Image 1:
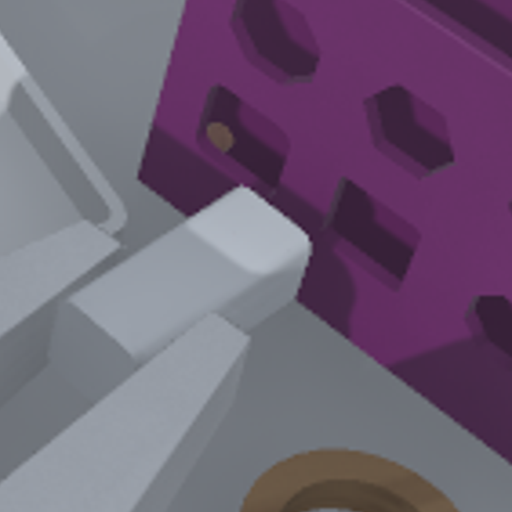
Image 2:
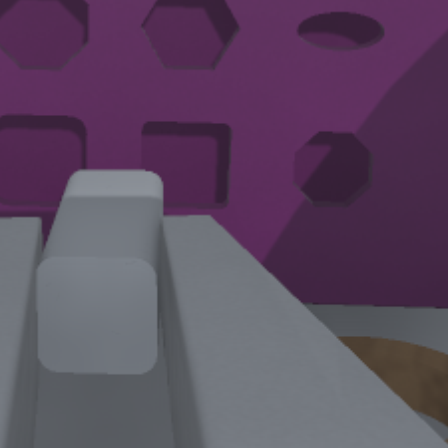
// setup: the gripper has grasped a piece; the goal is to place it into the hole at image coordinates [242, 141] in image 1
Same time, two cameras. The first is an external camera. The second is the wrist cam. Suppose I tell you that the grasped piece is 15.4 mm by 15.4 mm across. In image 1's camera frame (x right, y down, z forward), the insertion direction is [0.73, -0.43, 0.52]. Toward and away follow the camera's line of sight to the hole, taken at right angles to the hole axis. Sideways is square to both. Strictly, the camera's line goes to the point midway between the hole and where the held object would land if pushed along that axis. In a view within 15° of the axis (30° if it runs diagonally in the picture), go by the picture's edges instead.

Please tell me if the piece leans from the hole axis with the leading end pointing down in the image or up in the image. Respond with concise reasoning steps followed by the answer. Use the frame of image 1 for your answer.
Leading end at (264,243)
30 mm back along its center line: (132,332)
If it were straight, that would be at (139,345)
The difference has a component of 14.9 px up in the image
At about 6.94 px/mm, that's 14.9 / 6.94 = 2.1 mm
Its tail end leans asin(2.1 / 30) = 4° that way, so its leading end points down in the image
So: Down

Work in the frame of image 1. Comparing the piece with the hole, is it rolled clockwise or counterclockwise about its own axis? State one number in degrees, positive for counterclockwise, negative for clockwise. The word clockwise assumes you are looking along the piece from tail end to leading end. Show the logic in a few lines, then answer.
Across its leading end, its midline runs from (227,213) to (303,273)
Matched to the hole, that would run from (227,212) to (303,275)
So it's rolled about 2° counterclockwise
So: +2

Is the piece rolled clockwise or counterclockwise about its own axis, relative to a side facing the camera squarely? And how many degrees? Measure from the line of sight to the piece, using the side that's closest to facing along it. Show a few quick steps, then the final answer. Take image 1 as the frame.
Across its leading end, its midline runs from (227,213) to (303,273)
Square to the camera, that would run from (235,202) to (294,285)
So it's rolled about 25° counterclockwise
So: Counterclockwise, 25°

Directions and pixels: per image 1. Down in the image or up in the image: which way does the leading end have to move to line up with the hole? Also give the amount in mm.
Up, 14.3 mm

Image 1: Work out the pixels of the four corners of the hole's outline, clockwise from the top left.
(212,77), (294,136), (271,203), (192,145)

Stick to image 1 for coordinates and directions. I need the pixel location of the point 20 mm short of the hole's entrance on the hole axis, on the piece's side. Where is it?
(160,204)

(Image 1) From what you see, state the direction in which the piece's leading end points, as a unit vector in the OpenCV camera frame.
[0.77, -0.37, 0.52]

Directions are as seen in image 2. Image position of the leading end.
(115,216)

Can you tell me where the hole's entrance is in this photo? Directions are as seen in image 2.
(39,161)

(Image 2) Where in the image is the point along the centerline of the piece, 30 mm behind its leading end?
(101,288)

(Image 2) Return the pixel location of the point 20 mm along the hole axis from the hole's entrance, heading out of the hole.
(29,203)

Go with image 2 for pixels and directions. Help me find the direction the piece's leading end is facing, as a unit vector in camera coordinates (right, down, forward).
[0.09, -0.11, 0.99]

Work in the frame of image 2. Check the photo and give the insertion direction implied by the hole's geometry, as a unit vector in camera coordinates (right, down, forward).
[0.03, -0.15, 0.99]

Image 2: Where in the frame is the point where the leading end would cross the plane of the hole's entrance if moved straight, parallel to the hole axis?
(115,197)

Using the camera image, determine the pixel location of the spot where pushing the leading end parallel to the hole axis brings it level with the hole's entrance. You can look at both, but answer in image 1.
(300,214)
